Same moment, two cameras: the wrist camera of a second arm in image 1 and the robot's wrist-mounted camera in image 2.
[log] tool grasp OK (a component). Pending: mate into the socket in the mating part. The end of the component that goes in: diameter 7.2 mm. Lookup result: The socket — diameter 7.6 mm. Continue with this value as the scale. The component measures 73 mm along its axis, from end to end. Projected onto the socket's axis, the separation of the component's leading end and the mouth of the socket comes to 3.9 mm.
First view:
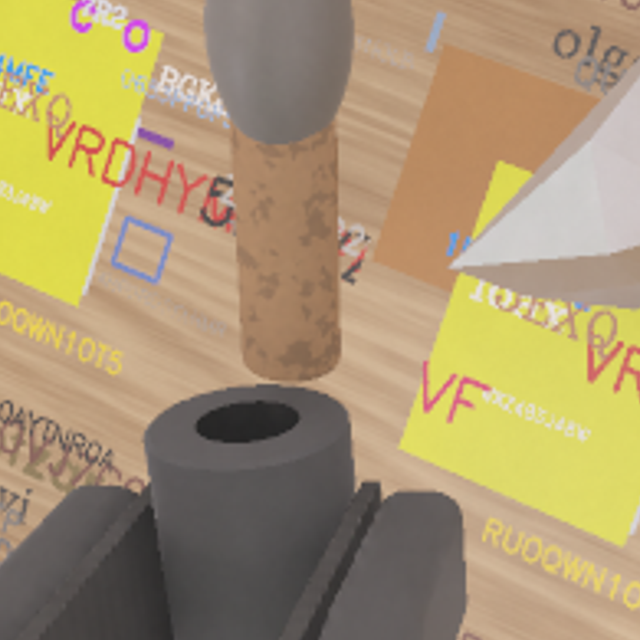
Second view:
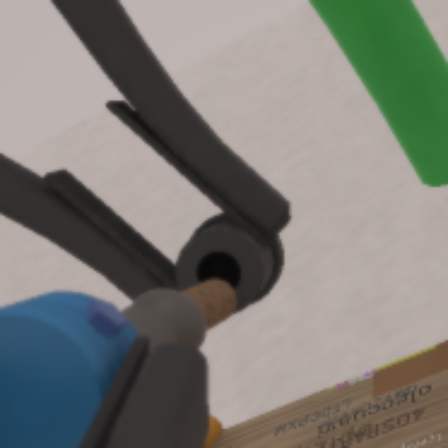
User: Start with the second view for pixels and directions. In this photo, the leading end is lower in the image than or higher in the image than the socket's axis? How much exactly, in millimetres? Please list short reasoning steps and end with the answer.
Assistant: Leading end at (216, 300), socket at (218, 273)
Gap along the axis ≈ 3.9 mm
Pushed straight in, it lands at (219, 297)
Its miss has a component of 23.7 px toward the bottom of the picture
Scale that way ≈ 5.84 px/mm
Offset = 23.7 / 5.84 = 4.1 mm
Final answer: lower, 4.1 mm
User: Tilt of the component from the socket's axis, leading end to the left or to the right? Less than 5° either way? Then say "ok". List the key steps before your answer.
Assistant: Leading end at (216, 300)
50 mm back along its center line: (102, 357)
If it were straight, that would be at (159, 359)
The difference has a component of 57.3 px to the left
At about 8.15 px/mm, that's 57.3 / 8.15 = 7.0 mm
Its rear end leans asin(7.0 / 50) = 8° that way, so its leading end points to the right
Final answer: right
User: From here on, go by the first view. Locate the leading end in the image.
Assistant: (292, 360)
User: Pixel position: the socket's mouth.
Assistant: (247, 421)
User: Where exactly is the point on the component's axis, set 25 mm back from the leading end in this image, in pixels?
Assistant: (280, 36)
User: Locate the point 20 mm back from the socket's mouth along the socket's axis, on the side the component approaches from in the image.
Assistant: (216, 160)
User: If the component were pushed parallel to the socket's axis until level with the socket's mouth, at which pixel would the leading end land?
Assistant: (297, 407)
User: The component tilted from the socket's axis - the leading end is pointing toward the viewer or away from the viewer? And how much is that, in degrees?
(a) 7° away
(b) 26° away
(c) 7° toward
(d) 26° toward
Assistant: a
